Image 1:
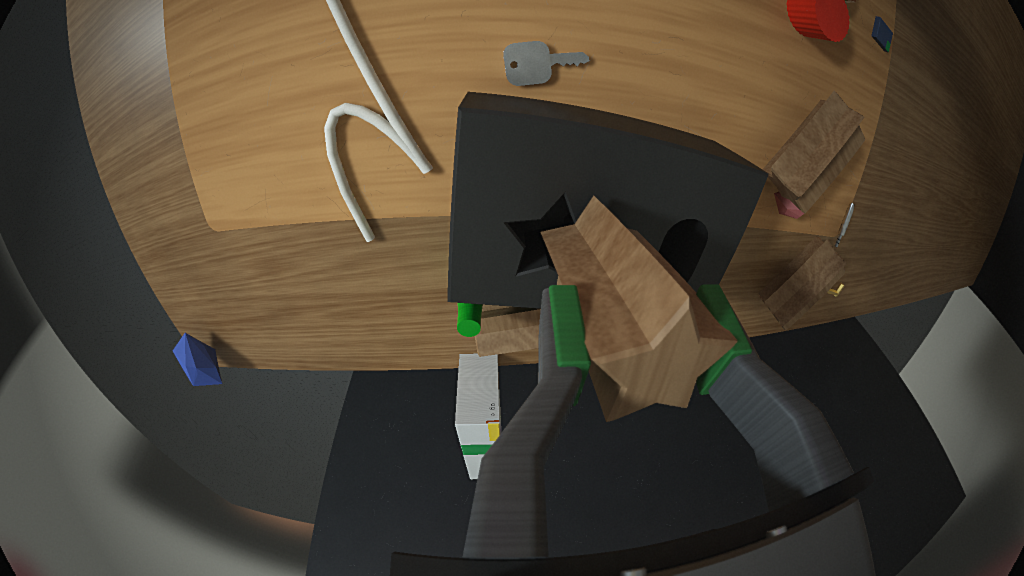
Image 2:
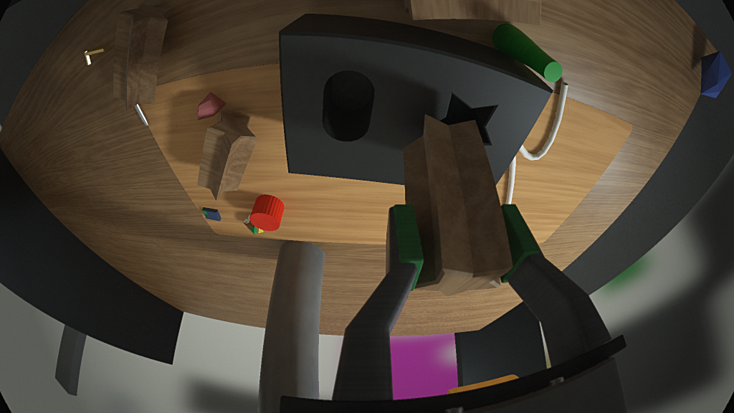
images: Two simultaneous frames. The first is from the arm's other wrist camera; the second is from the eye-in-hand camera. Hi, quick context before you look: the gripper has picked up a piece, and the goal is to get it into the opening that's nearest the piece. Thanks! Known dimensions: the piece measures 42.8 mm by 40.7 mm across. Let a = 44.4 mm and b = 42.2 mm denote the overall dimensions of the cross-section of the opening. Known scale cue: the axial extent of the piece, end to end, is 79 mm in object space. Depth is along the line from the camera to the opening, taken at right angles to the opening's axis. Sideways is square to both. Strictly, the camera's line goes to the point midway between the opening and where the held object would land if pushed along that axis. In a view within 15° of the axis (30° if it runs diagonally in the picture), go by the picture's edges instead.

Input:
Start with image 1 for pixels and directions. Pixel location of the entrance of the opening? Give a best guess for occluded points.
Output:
x=553, y=242
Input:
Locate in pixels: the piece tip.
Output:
x=588, y=244
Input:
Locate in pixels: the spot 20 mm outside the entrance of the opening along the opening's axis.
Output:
x=561, y=268
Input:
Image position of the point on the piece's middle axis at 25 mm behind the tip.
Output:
x=606, y=272
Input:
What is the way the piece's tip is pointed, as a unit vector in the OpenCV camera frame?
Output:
[-0.08, -0.51, 0.85]
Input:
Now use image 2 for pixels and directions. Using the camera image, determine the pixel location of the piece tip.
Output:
x=442, y=140
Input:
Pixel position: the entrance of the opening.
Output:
x=463, y=127
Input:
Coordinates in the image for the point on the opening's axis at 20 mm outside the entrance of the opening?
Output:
x=472, y=149
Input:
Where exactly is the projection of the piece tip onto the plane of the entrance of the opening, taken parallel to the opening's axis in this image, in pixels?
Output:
x=439, y=131
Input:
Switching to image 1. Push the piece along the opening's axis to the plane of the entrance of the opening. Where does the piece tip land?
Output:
x=584, y=234
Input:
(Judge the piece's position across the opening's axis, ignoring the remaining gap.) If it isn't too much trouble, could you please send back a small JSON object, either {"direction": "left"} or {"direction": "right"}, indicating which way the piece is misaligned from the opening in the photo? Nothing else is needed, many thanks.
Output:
{"direction": "right"}
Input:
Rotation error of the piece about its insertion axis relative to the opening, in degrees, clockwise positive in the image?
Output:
-7
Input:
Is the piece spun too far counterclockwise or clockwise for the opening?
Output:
Counterclockwise
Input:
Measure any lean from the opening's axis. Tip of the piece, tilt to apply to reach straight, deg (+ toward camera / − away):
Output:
6°
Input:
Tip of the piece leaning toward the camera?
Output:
No
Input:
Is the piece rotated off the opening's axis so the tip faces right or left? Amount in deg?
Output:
4° left
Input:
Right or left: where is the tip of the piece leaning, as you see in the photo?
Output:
left
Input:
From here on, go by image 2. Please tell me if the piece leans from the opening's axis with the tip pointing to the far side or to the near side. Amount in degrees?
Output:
5° to the near side
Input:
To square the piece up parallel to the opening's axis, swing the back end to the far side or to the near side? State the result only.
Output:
near side
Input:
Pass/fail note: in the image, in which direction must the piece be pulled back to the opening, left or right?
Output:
Right
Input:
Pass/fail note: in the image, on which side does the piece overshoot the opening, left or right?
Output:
Left
